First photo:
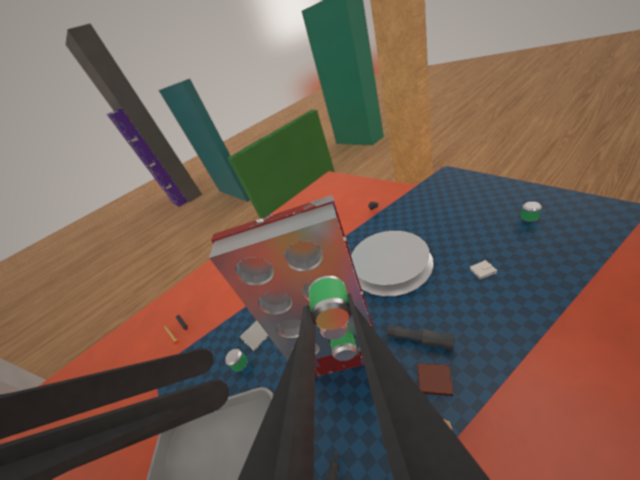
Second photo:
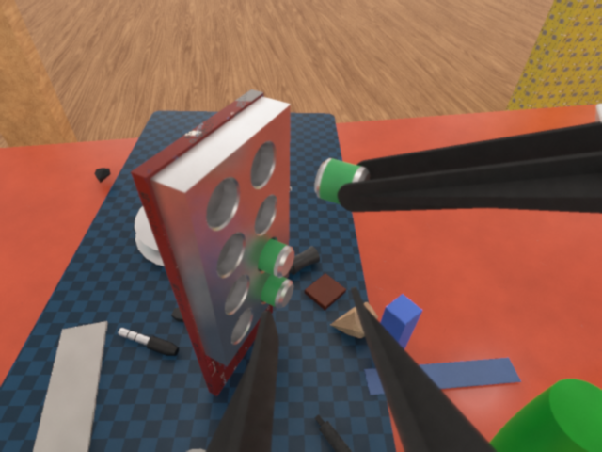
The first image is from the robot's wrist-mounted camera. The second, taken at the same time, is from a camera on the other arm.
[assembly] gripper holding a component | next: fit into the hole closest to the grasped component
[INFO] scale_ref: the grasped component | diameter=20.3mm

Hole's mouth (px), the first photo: (303, 256)
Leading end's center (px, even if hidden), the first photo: (326, 287)
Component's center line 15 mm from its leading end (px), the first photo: (330, 307)
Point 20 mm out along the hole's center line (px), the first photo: (305, 278)
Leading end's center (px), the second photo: (321, 177)
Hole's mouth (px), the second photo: (264, 165)
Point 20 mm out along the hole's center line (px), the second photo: (299, 177)
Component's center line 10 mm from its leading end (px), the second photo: (339, 182)
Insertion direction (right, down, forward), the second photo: [-0.89, -0.34, 0.31]
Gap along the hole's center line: 2.68 cm
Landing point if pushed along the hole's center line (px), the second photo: (274, 162)
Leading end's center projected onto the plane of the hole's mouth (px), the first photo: (321, 256)
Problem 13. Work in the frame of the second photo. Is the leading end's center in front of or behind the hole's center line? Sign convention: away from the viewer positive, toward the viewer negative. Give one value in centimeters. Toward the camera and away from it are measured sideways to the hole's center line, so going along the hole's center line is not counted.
1.07
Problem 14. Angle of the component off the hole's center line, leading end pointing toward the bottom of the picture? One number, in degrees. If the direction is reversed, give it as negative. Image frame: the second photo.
1.7
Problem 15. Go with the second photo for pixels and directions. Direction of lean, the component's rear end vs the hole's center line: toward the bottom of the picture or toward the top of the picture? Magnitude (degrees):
1.7° up
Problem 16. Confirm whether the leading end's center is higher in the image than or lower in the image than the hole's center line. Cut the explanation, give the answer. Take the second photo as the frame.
Higher
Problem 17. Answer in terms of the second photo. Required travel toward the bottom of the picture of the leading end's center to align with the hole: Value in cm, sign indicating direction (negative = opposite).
0.33
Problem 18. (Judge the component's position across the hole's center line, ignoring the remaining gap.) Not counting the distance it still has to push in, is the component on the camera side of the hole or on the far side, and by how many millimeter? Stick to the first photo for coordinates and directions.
On the far side, 1.8 mm.
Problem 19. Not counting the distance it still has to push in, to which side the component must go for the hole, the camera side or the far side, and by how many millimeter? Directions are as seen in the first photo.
To the camera side, 1.8 mm.
